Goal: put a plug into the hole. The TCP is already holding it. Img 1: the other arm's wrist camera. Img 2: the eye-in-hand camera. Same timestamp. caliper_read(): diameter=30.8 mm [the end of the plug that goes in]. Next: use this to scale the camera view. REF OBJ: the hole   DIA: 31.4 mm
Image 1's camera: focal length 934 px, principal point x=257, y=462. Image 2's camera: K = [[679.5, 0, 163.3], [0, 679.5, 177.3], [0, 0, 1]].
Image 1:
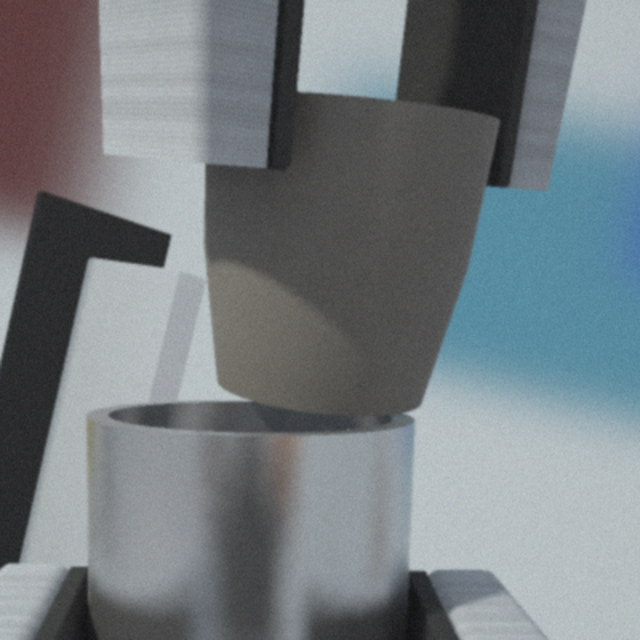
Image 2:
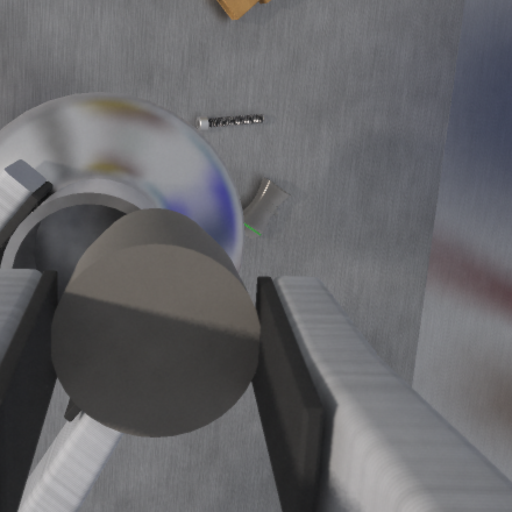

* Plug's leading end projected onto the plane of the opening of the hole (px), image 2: x=154, y=265

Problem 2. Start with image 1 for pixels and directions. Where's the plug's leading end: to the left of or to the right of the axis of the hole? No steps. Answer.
Right

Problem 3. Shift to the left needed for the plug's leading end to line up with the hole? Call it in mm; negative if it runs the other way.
+7.9
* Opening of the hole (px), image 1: x=250, y=414
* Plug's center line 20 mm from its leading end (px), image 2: x=155, y=310
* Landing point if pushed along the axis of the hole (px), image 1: x=318, y=406
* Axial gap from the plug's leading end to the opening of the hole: 2.1 mm
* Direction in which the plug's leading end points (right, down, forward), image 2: [-0.02, -0.24, 0.97]

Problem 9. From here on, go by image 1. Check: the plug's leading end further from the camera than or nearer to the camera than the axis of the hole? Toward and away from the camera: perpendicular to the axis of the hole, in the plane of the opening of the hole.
Further
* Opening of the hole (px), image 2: x=89, y=280
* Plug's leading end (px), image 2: x=154, y=268
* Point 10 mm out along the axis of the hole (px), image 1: x=252, y=323

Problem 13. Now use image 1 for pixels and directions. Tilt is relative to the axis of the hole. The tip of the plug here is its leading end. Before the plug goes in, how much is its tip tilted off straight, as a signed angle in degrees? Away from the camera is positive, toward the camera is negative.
+8°
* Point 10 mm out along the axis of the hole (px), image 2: x=85, y=293
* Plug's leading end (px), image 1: x=319, y=389
